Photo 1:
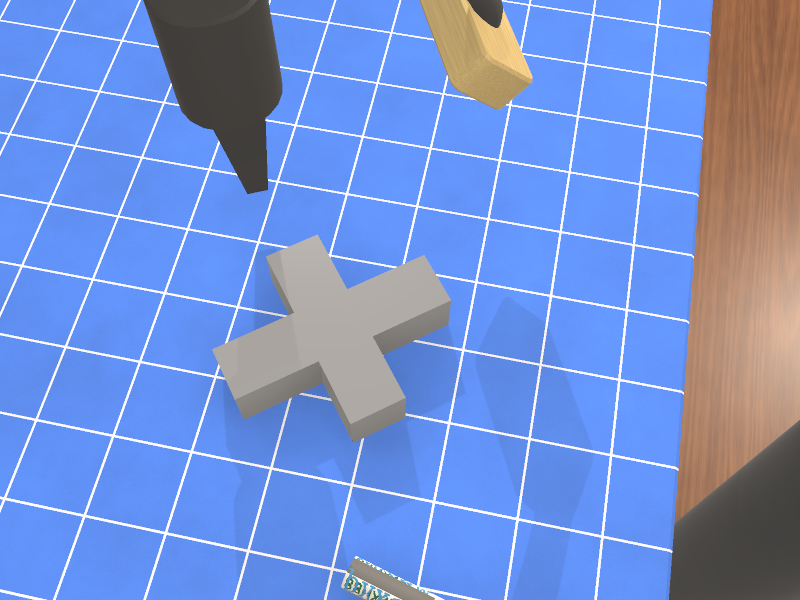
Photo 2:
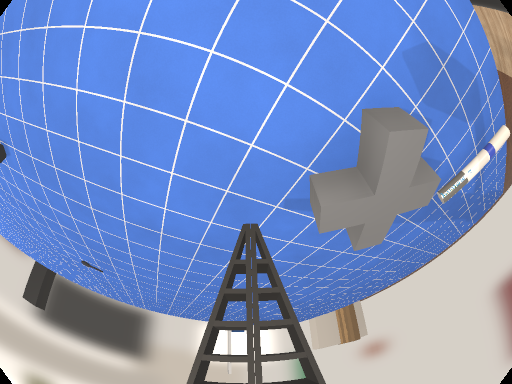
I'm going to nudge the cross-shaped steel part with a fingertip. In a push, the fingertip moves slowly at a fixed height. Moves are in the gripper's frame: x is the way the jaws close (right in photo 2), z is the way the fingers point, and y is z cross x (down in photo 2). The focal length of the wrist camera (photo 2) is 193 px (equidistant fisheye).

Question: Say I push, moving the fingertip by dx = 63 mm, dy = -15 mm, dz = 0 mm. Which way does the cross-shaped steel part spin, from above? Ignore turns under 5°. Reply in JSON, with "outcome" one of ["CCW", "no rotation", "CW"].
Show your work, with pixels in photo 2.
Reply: The push goes from (250, 228) to (342, 211).
In photo 2, it goes mostly right.
The center of mass is at (378, 191). Projected to the push's height, it's at (384, 201).
The push's line passes through the center of mass.
Pushing right, through the center of mass, slides it with almost no turn.
Answer: {"outcome": "no rotation"}

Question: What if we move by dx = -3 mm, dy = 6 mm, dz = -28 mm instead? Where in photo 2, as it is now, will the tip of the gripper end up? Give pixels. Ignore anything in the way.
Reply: (246, 270)

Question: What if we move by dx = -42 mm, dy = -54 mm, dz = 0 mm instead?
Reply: (166, 166)
